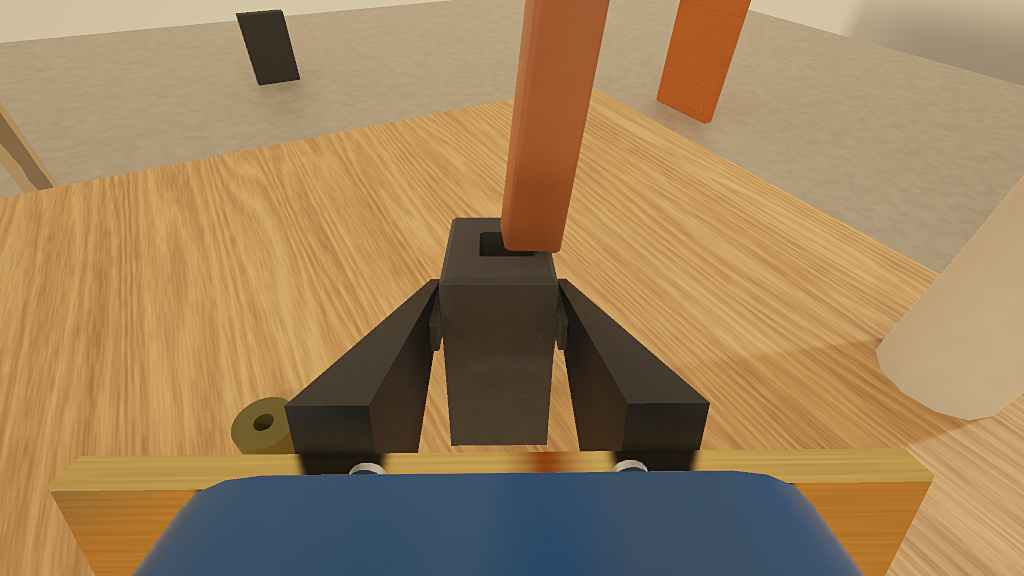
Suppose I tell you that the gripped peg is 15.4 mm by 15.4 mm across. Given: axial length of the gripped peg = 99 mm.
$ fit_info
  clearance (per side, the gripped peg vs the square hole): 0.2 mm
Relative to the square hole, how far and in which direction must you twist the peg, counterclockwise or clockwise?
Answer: Twist it 5° clockwise.
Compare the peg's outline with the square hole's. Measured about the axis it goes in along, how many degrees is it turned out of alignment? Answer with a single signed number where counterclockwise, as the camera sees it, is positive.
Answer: +5 degrees
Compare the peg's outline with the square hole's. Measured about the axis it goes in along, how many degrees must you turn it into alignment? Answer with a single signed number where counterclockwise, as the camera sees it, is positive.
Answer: -5 degrees
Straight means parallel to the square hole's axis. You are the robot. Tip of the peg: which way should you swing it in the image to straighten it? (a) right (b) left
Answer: a
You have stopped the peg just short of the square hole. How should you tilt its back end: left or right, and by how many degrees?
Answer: Left, 6°
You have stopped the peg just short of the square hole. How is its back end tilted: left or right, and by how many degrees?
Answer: Right, 6°
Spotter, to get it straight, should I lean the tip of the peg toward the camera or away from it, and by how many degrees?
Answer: Toward the camera, 3°
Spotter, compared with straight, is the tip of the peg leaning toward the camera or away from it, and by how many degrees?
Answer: Away from the camera, 3°
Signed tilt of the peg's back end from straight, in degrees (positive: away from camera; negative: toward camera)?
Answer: -3°
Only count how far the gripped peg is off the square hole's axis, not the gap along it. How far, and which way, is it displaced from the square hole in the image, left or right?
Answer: 6.1 mm right
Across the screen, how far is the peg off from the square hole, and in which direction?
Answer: 6.1 mm to the right
